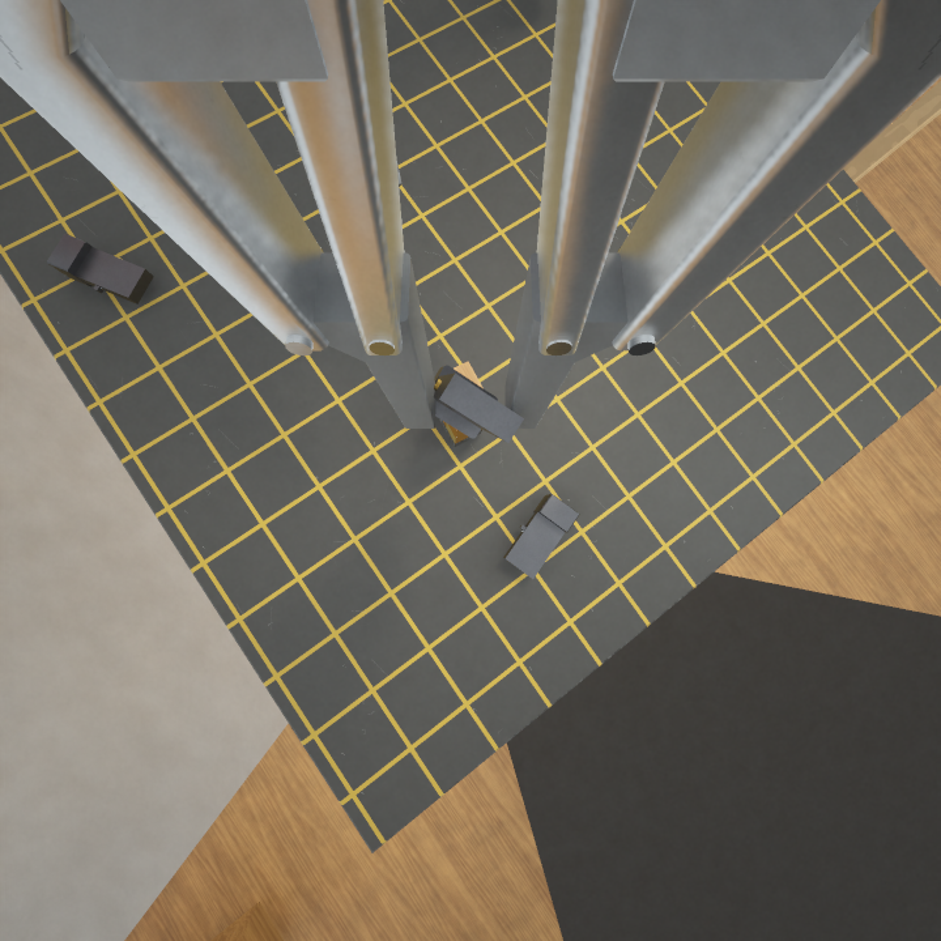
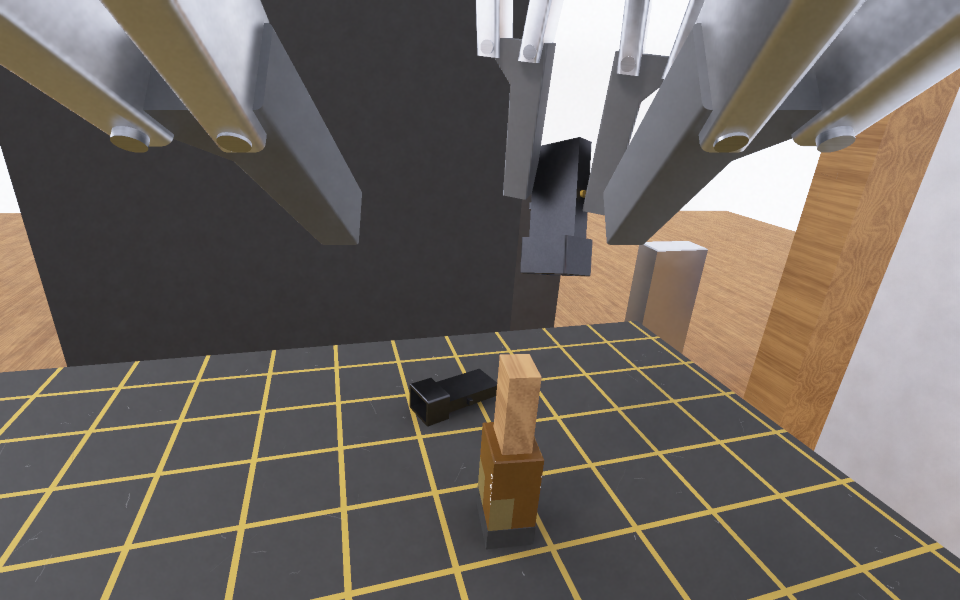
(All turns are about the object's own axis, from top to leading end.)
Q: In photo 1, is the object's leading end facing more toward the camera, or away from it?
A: Away
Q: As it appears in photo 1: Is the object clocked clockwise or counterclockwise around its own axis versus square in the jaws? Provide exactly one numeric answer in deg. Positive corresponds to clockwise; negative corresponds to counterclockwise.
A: 32
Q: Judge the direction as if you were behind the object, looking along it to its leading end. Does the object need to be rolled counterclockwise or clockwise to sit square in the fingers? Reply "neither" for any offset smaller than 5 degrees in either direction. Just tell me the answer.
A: Counterclockwise
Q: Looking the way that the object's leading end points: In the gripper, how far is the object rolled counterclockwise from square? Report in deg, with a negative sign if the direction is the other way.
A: -32
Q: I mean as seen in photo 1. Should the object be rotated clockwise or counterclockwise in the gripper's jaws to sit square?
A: Counterclockwise
